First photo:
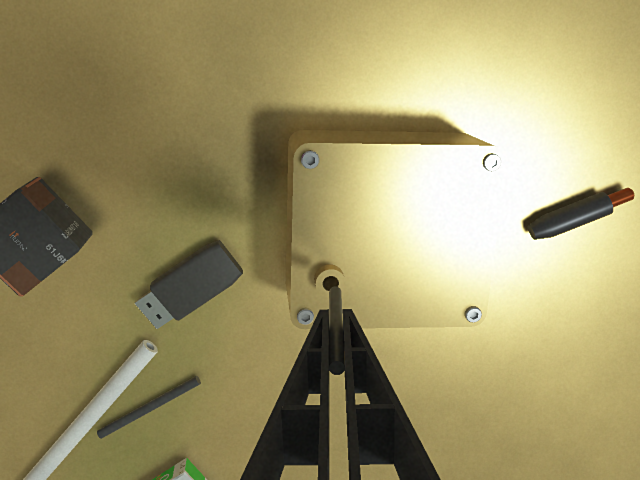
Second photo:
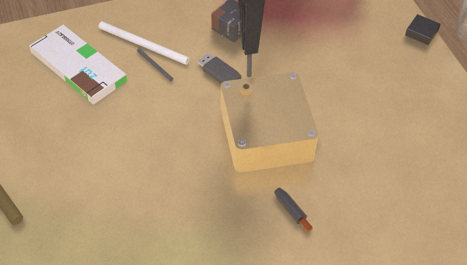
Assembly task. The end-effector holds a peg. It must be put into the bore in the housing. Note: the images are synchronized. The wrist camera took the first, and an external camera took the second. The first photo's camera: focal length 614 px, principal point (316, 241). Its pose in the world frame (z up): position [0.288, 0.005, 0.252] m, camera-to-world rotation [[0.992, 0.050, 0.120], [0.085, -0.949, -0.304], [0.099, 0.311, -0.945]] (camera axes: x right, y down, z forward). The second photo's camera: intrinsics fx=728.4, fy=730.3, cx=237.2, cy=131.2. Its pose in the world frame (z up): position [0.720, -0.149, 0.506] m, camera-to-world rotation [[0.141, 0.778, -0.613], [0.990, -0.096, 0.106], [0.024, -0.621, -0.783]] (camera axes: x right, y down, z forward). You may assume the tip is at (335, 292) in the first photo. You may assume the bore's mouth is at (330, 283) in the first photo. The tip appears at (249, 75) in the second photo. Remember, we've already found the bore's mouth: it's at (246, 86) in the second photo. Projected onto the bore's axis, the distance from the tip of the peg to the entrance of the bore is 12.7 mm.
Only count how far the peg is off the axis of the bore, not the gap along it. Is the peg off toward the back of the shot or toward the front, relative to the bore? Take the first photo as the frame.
Toward the front
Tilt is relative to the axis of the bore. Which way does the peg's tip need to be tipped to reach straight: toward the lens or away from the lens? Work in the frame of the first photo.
Toward the lens, by 2.1°.
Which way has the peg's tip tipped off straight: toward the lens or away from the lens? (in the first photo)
Away from the lens, by 2.1°.
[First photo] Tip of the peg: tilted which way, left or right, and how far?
6.6° to the right
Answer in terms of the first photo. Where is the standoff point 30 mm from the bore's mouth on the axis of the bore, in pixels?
(342, 320)
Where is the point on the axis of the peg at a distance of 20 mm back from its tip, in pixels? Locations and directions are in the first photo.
(335, 318)
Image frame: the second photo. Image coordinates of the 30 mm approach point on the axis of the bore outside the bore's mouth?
(247, 61)
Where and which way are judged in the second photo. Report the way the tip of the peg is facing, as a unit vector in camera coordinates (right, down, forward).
[0.00, 0.71, 0.71]
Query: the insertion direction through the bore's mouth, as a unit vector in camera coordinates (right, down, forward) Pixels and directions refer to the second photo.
[-0.02, 0.62, 0.78]
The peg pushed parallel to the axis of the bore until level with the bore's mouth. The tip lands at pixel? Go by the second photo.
(248, 86)
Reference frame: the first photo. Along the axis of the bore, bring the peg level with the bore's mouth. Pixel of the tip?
(330, 277)
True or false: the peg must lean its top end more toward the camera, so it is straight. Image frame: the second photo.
True
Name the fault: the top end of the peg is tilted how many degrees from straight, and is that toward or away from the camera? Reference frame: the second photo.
6.6 degrees away from the camera
